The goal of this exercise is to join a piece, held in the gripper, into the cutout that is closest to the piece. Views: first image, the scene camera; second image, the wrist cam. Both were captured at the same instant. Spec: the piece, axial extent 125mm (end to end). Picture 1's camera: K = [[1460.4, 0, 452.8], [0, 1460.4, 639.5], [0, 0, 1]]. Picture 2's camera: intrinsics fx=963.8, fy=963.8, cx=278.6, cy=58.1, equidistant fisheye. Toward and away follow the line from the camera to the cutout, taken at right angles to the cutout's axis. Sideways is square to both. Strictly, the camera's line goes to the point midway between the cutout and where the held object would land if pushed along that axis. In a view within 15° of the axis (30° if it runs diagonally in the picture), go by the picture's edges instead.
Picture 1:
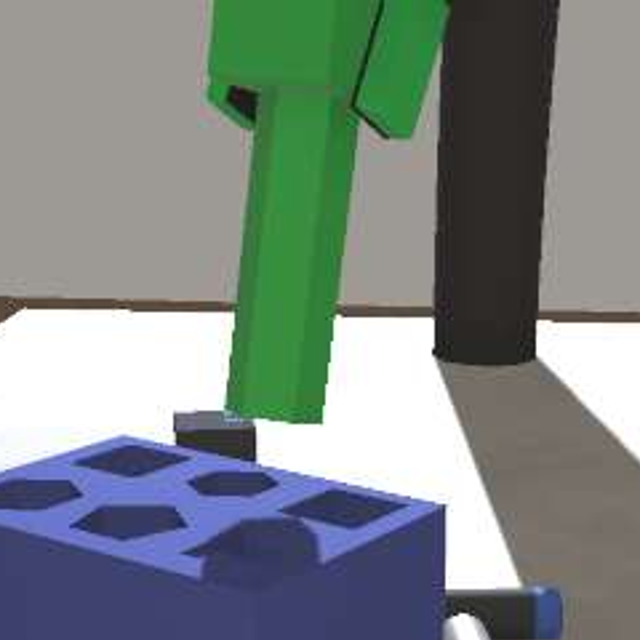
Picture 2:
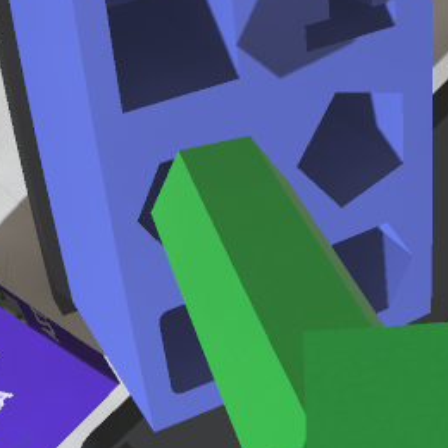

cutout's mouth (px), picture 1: (232, 483)
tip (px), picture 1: (273, 416)
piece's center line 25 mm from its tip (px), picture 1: (283, 327)
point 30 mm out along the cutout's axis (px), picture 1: (229, 381)
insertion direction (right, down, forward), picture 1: [-0.02, 0.92, 0.39]
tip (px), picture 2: (221, 197)
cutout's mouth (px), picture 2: (196, 201)
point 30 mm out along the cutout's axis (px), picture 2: (260, 268)
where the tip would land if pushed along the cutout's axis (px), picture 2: (177, 153)
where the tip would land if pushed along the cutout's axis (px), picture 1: (275, 489)
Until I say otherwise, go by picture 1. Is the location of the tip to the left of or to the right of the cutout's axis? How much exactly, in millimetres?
12.1 mm right
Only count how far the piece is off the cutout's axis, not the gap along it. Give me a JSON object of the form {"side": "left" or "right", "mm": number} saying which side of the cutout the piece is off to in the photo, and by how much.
{"side": "right", "mm": 12.1}
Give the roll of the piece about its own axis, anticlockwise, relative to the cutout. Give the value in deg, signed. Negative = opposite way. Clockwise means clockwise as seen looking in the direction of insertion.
0
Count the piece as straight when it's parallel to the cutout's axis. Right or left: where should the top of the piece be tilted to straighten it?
left
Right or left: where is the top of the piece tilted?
right
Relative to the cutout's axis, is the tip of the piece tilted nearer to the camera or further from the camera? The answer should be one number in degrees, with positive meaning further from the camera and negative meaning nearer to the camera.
-9
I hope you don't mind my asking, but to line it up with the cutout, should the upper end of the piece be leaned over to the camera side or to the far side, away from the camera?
Camera side
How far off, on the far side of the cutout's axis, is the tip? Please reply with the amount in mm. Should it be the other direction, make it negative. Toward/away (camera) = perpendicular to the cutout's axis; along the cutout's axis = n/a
-6.3
